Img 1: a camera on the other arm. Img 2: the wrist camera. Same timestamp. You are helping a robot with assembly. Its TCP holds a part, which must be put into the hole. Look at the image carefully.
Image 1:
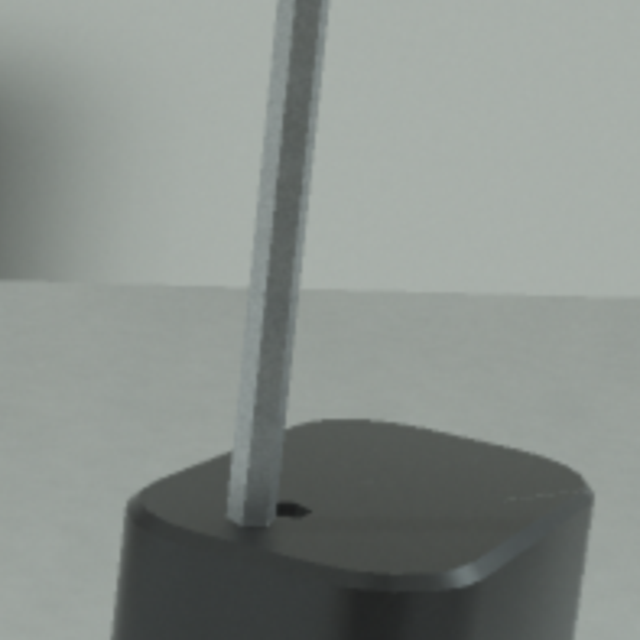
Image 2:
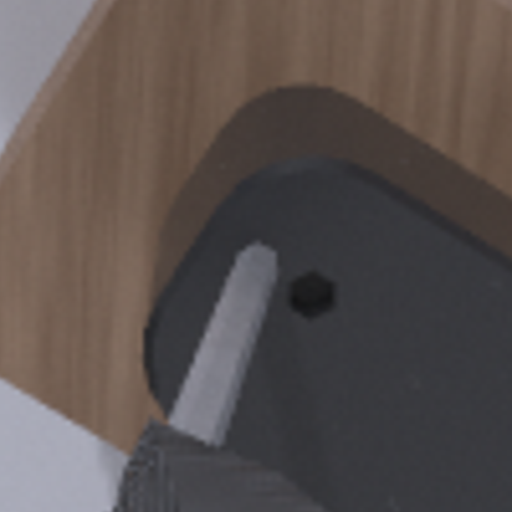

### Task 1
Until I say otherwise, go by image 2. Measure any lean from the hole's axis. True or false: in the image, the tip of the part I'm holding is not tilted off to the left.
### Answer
True
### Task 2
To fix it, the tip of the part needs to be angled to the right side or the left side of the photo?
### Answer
It needs to be angled to the left side.
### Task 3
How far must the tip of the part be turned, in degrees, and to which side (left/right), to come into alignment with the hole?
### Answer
6 degrees, left
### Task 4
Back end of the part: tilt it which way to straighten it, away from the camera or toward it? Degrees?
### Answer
Away from the camera, 2°
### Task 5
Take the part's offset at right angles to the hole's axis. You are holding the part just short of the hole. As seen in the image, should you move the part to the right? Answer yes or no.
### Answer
Yes
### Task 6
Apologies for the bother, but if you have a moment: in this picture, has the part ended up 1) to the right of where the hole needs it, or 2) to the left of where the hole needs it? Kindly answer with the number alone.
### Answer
2
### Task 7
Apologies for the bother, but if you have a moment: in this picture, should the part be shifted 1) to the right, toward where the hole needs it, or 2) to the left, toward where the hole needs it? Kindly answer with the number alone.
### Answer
1
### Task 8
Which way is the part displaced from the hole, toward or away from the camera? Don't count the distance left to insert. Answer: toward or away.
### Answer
toward
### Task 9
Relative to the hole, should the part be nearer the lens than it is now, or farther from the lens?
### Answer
Farther
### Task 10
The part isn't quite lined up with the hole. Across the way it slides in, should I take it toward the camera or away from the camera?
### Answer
away
